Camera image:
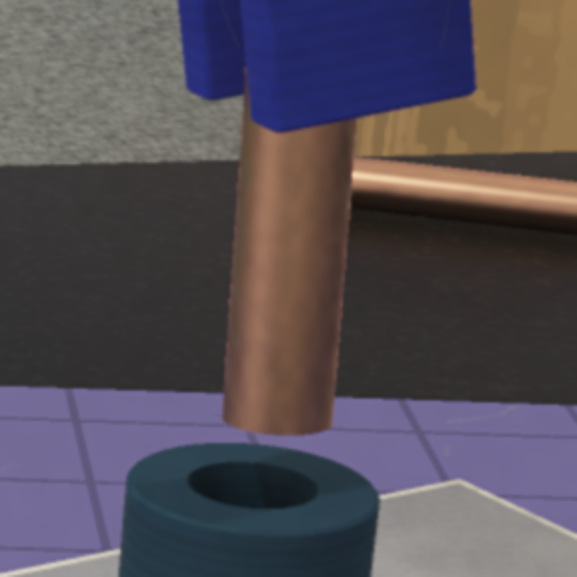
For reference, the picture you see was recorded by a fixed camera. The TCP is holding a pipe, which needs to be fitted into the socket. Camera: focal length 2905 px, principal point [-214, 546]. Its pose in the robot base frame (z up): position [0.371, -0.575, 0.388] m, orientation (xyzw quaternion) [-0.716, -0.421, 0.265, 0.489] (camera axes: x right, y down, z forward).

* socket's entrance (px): [252, 485]
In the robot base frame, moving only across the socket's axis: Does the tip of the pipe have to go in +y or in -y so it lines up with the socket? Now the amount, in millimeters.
-y, 2.5 mm
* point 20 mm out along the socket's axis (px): [270, 311]
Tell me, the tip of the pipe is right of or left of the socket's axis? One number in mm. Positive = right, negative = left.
1.9
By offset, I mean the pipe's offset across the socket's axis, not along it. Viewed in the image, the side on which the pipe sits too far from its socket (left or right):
Right
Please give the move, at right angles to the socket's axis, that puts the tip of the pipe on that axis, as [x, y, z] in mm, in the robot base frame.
[-0.1, -2.5, 0.0]
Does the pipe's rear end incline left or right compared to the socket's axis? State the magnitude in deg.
left, 1.4 degrees
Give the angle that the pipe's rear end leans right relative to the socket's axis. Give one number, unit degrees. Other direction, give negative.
-1.4
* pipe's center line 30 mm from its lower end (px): [297, 149]
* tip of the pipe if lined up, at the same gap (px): [258, 423]
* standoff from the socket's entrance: 7.2 mm
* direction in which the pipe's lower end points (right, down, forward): [-0.02, 0.95, 0.32]
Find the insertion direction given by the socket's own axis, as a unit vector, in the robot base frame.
[0.00, 0.00, -1.00]
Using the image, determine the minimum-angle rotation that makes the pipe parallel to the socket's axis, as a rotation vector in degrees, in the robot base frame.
[1, 4, 0]
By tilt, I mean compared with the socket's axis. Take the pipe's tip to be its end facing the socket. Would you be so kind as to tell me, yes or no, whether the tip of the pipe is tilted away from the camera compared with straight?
No
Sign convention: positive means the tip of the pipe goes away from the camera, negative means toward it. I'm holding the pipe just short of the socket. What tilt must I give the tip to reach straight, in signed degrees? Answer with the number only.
3.8
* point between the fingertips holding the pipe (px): [327, 92]
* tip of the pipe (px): [276, 420]
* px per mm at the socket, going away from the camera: 3.2
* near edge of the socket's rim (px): [250, 508]
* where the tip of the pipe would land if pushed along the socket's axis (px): [270, 481]
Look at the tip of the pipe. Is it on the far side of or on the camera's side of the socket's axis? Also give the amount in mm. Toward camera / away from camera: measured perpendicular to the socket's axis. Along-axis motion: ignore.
far side, 1.6 mm
